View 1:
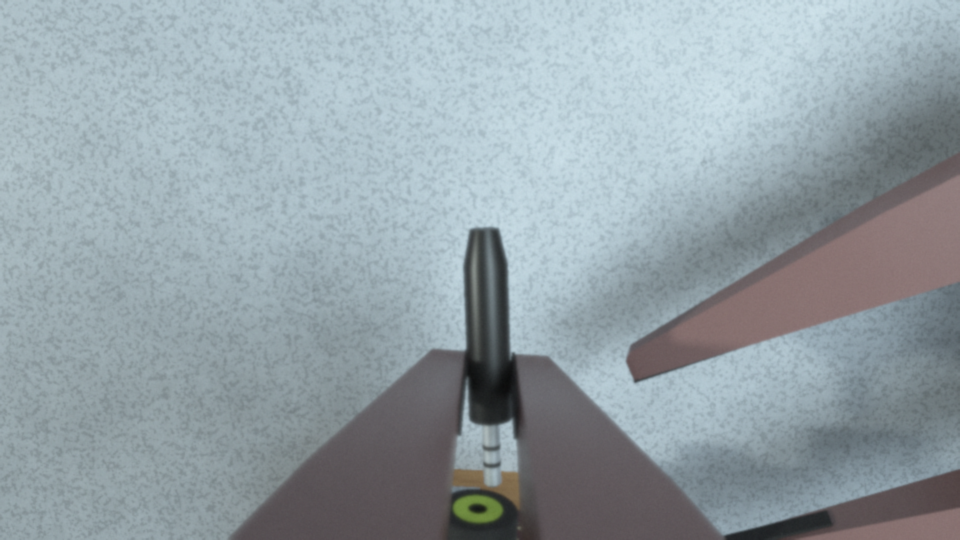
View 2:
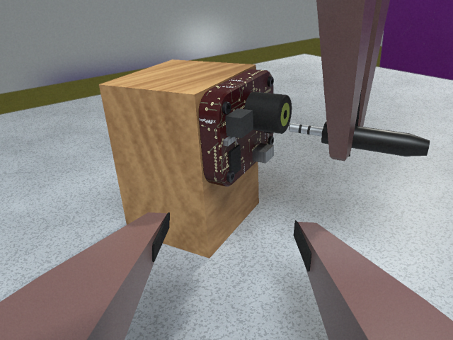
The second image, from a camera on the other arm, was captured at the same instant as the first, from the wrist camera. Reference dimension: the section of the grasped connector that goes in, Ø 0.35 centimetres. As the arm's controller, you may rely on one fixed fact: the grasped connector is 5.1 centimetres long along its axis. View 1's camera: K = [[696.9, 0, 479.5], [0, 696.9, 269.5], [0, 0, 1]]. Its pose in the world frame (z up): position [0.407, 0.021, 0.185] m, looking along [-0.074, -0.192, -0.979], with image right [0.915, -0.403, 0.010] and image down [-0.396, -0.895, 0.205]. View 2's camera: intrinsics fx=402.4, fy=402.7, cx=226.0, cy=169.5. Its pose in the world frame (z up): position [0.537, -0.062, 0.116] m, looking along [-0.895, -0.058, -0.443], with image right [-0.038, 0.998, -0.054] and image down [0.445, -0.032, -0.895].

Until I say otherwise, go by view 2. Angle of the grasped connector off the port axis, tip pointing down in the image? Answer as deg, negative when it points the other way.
-1.1
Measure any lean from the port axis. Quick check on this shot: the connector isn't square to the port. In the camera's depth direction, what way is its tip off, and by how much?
Toward the camera, 5.9°
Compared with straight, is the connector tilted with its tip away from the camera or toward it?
It's tilted with its tip toward the camera.
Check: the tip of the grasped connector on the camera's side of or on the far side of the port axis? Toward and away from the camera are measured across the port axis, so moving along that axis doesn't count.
Camera's side
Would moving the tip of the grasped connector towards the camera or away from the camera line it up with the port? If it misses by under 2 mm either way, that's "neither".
neither
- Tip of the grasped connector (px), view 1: (492, 484)
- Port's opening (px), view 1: (477, 508)
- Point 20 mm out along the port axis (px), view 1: (483, 413)
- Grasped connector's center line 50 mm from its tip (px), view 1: (484, 236)
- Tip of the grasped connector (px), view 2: (289, 127)
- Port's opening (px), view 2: (285, 114)
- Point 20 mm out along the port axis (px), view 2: (333, 120)
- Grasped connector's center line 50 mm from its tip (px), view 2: (423, 147)
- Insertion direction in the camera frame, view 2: [-0.87, -0.17, 0.46]
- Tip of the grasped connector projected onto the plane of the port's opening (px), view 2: (282, 126)
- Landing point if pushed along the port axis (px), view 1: (491, 498)
